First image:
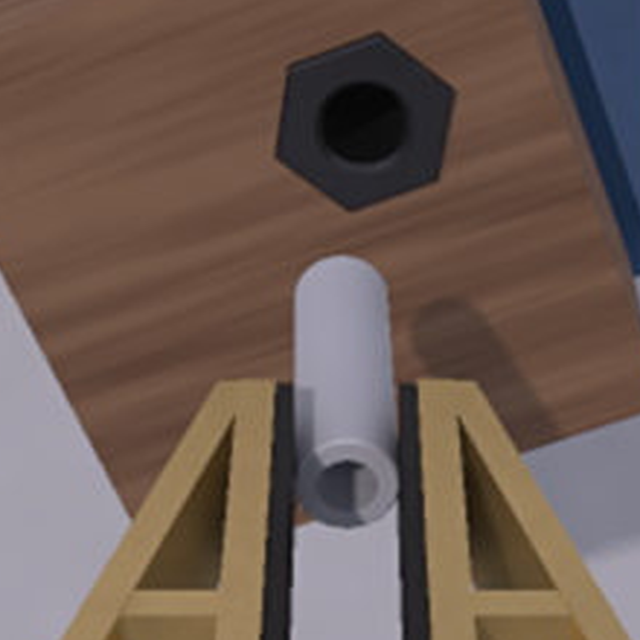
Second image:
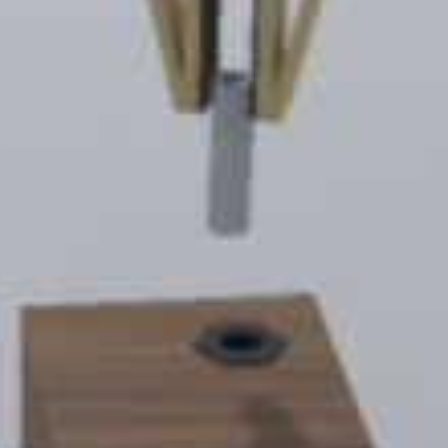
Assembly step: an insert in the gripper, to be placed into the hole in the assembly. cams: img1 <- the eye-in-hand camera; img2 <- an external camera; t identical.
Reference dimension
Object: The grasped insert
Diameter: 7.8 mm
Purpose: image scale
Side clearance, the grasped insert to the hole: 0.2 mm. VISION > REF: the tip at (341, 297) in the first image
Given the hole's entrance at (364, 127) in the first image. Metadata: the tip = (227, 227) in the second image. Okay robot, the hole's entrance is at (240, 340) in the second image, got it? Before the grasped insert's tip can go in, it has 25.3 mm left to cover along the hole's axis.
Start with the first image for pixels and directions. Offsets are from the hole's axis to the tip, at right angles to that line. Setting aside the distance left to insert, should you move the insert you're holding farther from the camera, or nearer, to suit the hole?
Nearer
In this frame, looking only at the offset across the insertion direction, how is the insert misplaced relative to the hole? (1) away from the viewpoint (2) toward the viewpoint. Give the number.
1
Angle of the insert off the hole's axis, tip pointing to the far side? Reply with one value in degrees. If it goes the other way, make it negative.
0
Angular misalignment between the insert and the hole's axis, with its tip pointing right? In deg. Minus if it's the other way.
-1
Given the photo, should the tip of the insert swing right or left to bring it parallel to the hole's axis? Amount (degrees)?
Right, 1°
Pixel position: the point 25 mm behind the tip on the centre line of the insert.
(346, 452)
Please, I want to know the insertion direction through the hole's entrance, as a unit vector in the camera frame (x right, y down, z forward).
[-0.01, -0.54, 0.84]
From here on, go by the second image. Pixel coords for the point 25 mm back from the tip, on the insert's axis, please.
(233, 101)
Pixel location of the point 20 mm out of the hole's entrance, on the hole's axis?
(244, 244)
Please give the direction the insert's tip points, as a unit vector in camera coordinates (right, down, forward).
[-0.09, 0.89, 0.44]
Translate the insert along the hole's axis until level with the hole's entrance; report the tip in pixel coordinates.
(223, 350)
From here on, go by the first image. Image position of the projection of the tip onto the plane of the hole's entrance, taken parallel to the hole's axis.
(339, 173)
